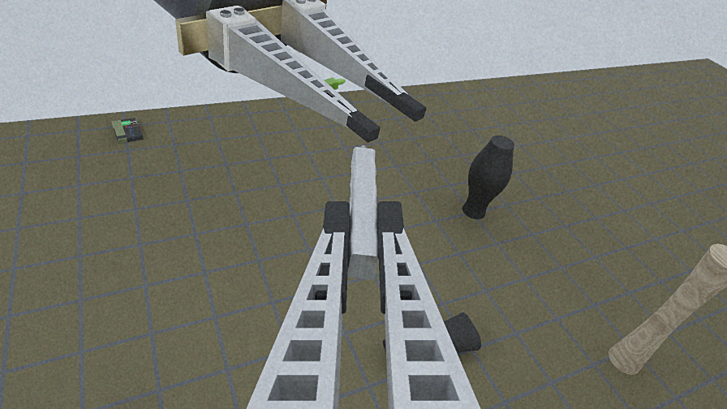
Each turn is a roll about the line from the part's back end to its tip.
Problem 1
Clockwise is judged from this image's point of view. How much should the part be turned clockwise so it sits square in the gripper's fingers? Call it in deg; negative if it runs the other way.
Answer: -8
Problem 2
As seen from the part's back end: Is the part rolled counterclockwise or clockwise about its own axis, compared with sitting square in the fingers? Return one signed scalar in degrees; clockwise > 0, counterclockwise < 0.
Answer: 8
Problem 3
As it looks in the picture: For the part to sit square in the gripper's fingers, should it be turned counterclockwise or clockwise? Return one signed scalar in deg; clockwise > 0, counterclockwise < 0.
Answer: -8
